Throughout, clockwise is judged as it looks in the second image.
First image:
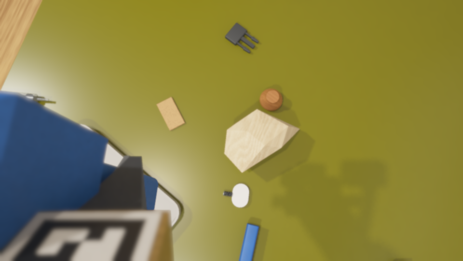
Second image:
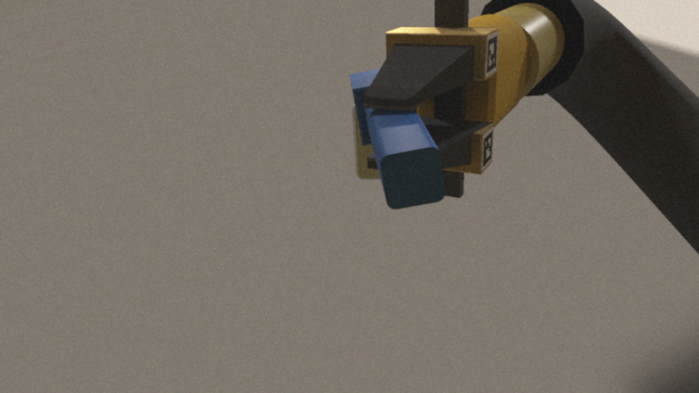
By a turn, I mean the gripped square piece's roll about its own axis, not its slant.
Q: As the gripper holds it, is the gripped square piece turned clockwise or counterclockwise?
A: Counterclockwise
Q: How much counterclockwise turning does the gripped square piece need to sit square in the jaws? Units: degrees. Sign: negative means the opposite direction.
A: -7
